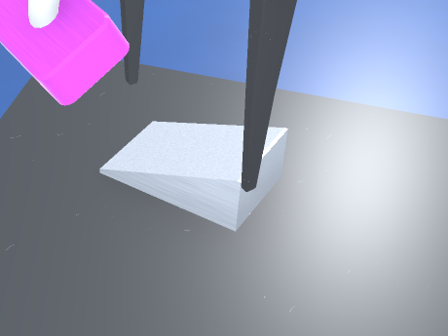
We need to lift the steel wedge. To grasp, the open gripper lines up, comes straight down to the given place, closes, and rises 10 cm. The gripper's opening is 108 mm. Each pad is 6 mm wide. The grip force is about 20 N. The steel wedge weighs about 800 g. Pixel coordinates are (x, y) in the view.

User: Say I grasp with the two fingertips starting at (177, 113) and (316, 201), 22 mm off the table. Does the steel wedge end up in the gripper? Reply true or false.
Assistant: false
